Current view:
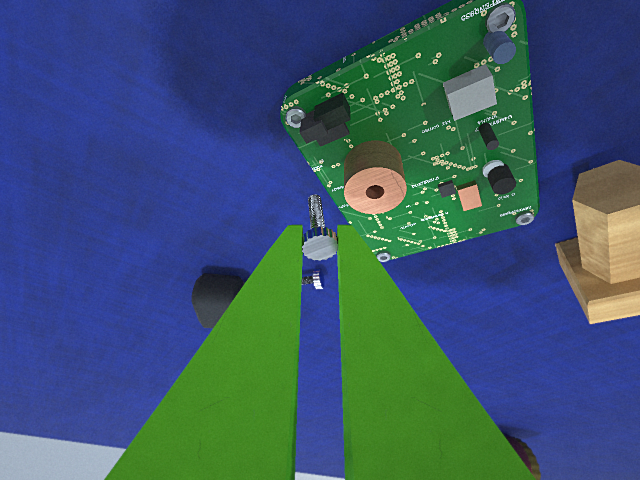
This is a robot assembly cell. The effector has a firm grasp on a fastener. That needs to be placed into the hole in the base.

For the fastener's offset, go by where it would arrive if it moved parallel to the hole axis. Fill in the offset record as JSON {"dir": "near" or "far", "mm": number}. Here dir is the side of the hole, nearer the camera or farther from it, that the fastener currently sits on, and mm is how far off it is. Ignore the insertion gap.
{"dir": "far", "mm": 1.0}
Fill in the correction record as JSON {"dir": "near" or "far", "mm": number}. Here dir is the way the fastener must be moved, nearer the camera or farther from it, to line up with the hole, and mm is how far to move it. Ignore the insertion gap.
{"dir": "near", "mm": 1.0}
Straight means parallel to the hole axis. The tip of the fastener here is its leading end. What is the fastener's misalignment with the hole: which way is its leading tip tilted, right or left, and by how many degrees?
Left, 7.7 degrees
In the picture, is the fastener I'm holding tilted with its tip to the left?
Yes
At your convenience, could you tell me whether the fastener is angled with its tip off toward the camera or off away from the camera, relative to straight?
Away
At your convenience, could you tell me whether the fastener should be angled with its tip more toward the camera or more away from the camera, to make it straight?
Toward
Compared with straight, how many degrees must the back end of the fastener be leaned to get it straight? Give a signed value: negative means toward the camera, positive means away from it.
+3.3°
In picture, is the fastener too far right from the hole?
No
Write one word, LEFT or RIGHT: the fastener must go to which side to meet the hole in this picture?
RIGHT
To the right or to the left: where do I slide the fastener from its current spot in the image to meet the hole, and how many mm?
To the right, 17.8 mm
